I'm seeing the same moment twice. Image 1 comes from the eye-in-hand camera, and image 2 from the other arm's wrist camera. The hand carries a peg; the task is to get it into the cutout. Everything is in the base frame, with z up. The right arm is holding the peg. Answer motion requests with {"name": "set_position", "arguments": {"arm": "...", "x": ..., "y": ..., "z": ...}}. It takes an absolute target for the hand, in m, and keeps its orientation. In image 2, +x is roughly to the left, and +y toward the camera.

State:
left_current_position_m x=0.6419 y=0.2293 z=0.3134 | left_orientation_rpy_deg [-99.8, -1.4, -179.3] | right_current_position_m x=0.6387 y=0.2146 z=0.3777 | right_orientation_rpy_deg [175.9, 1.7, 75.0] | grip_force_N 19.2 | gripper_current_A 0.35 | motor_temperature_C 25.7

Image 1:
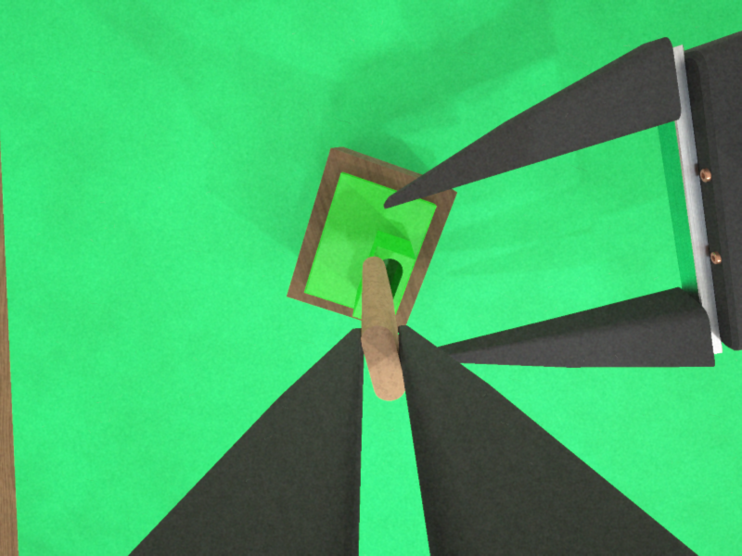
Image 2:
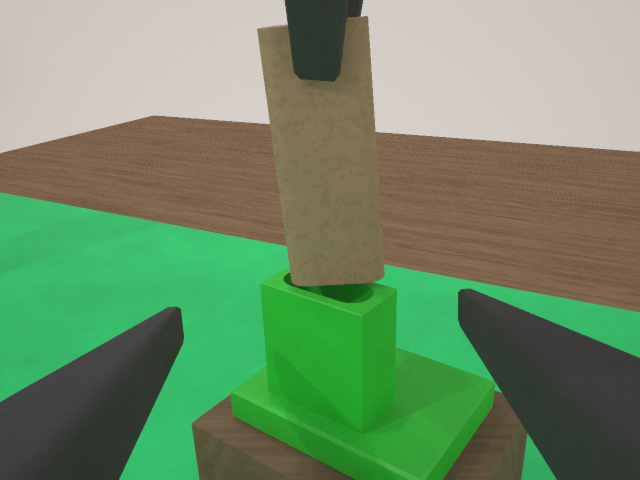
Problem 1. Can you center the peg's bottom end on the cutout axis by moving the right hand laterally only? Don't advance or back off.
{"name": "set_position", "arguments": {"arm": "right", "x": 0.6420, "y": 0.2162, "z": 0.3777}}
